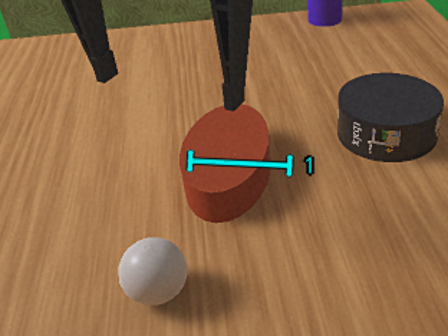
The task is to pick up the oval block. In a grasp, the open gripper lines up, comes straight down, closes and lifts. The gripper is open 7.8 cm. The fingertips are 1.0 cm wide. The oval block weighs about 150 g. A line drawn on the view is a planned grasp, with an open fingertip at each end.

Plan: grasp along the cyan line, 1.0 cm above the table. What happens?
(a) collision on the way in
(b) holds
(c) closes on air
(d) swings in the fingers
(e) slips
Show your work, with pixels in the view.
Open fingertips: (190, 160) and (289, 165)
Way in: a finger hits the oval block at (188, 137).
Answer: a
